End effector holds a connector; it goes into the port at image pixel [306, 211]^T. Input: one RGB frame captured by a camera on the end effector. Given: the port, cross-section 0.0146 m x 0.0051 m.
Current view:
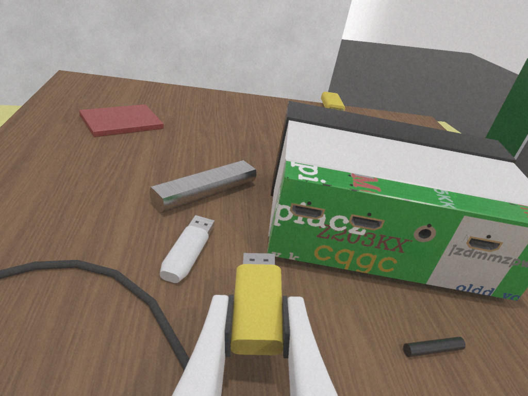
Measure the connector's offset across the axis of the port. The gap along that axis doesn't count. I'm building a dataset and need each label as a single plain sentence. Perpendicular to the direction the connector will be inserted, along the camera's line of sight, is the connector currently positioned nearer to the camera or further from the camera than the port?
It is positioned further from the camera.
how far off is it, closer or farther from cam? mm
farther, 9.9 mm
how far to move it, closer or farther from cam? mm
closer, 9.9 mm
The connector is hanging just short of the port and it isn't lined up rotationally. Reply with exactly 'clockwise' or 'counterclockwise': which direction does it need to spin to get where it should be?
clockwise
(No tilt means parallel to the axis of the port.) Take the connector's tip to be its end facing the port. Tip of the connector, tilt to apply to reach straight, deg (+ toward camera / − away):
-6°
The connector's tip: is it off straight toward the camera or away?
Toward, by 6°.
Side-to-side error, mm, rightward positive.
-20.9 mm
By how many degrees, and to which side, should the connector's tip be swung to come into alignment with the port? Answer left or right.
5 degrees, right
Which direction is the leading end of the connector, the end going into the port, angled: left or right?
left
